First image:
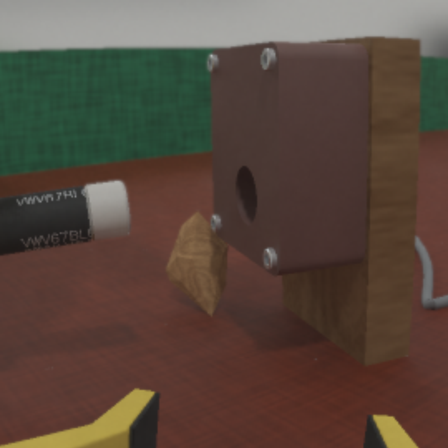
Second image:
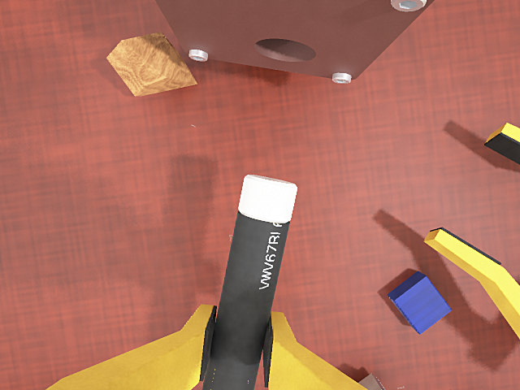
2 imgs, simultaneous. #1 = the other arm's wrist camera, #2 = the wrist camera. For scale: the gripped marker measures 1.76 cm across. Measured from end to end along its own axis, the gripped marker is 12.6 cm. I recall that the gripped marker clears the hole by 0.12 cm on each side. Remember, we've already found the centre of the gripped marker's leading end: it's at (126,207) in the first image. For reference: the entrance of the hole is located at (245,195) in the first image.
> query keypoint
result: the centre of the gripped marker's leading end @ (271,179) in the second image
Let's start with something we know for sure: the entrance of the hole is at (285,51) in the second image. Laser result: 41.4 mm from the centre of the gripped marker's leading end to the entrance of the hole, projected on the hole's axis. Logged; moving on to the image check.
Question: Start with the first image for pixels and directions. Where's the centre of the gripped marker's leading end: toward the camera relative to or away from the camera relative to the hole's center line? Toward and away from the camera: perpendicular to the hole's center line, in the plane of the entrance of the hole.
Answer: Toward

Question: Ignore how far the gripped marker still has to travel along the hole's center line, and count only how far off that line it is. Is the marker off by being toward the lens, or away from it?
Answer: Toward the lens, 2.0 mm.

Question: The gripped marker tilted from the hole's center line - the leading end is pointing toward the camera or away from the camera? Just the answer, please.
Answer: Toward

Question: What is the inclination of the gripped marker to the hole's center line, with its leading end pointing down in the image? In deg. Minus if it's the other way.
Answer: -3

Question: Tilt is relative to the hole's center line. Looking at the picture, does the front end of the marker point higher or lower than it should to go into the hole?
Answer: higher
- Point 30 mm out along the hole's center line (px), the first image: (159,203)
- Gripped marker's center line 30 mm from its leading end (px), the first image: (32,221)
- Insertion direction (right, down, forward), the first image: [0.90, -0.09, 0.42]
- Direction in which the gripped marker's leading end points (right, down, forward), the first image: [0.92, -0.15, 0.36]
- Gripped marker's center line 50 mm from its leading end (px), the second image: (241,323)
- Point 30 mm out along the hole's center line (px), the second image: (270,143)
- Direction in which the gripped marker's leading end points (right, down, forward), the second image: [0.20, -0.97, -0.09]
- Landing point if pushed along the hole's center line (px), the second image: (291,52)
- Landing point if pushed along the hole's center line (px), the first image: (248,196)

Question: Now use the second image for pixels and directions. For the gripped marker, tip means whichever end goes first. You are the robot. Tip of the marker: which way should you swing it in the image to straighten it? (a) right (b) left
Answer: b

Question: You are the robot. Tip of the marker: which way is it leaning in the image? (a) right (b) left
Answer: a

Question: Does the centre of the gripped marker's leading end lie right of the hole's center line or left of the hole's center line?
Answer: Right

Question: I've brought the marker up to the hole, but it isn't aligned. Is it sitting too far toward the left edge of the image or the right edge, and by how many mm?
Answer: The right edge, 2.0 mm
